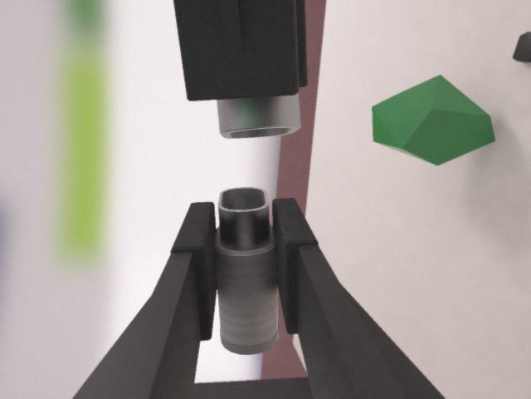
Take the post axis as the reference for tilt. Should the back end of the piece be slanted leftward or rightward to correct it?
It should be slanted rightward.

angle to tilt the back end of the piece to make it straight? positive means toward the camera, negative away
+12°

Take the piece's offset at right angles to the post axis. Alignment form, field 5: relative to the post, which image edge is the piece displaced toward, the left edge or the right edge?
Right edge

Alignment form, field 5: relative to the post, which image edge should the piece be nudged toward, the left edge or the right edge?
Left edge
